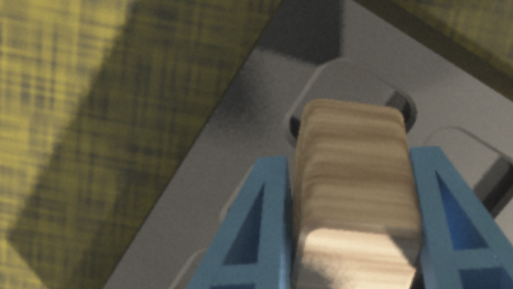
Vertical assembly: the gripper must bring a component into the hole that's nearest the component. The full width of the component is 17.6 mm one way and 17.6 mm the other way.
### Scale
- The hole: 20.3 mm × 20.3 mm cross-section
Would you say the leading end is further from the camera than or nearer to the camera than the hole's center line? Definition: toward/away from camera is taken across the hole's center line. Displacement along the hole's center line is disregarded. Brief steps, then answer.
Leading end at [347, 138], hole at [349, 120]
Gap along the axis ≈ 14.3 mm
Pushed straight in, it lands at [349, 106]
Its miss has a component of 14.2 px nearer to the camera
Scale that way ≈ 4.59 px/mm
Offset = 14.2 / 4.59 = 3.1 mm
=> nearer
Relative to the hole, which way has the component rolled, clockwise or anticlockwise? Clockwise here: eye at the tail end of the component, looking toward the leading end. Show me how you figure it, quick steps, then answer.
Across its leading end, its midline runs from [303, 133] to [390, 143]
Matched to the hole, that would run from [309, 120] to [383, 155]
So it's rolled about 23° anticlockwise
=> anticlockwise
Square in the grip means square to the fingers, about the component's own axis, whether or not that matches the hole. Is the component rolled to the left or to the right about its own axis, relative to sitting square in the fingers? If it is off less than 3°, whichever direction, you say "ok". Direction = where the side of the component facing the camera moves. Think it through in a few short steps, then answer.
Across its leading end, its midline runs from [303, 133] to [390, 143]
Square in the fingers, that would run from [303, 141] to [391, 135]
So it's rolled about 13° to the right
=> right
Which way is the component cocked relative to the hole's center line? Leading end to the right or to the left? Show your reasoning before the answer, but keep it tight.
Leading end at [347, 138]
20 mm back along its center line: [352, 223]
If it were straight, that would be at [343, 198]
The difference has a component of 10.8 px to the right
At about 6.59 px/mm, that's 10.8 / 6.59 = 1.6 mm
Its tail end leans asin(1.6 / 20) = 5° that way, so its leading end points to the left
=> left
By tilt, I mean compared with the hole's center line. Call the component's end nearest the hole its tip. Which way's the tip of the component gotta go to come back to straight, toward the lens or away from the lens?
Away
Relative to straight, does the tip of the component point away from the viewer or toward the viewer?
toward
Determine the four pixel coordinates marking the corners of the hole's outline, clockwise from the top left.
[333, 54], [420, 107], [363, 182], [279, 133]
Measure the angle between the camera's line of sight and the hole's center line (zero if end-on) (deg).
25°
